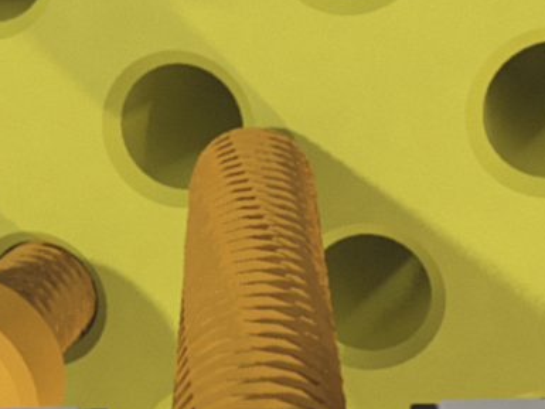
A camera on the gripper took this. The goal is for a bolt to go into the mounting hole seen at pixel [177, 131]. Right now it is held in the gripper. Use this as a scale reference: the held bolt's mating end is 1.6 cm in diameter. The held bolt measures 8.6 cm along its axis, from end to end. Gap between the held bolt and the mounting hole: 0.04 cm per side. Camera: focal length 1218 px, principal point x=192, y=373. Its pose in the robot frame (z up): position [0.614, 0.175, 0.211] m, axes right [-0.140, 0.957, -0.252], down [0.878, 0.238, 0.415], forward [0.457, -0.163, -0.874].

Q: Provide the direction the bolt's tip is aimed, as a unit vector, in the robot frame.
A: [-0.07, -0.23, -0.97]

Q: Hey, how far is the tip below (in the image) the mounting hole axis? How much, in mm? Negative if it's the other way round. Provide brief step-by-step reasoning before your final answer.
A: Tip at x=252, y=183, mounting hole at x=177, y=131
Gap along the axis ≈ 4.2 mm
Pushed straight in, it lands at x=258, y=174
Its miss has a component of 37.6 px down in the image
Scale that way ≈ 7.51 px/mm
Offset = 37.6 / 7.51 = 5.0 mm
Answer: +5.0

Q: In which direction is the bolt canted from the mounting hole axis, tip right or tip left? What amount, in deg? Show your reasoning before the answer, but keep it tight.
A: Tip at x=252, y=183
50 mm back along its center line: x=257, y=391
If it were straight, that would be at x=137, y=335
The difference has a component of 116.7 px right
At about 10.6 px/mm, that's 116.7 / 10.6 = 11.0 mm
Its tail end leans asin(11.0 / 50) = 13° that way, so its tip points left
Answer: 13° left

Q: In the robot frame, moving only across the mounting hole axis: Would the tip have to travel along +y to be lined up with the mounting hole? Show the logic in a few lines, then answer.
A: Move right ≈ -11.0 mm, along [-0.14, 0.99, 0.00]
Move down in the image ≈ -5.0 mm, along [0.99, 0.14, 0.00]
y: -11.0 × 0.99 + -5.0 × 0.14 = -11.6 mm
Answer: no

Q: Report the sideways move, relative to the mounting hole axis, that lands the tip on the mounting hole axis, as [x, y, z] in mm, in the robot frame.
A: [-3.4, -11.6, 0.0]

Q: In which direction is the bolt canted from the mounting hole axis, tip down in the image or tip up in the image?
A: up

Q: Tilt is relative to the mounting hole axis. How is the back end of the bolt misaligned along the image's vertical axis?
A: Tilted down
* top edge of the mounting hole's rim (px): x=177, y=66
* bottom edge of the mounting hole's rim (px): x=177, y=193
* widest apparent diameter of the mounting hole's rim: 130 px
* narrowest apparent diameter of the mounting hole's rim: 120 px
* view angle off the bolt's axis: 22°
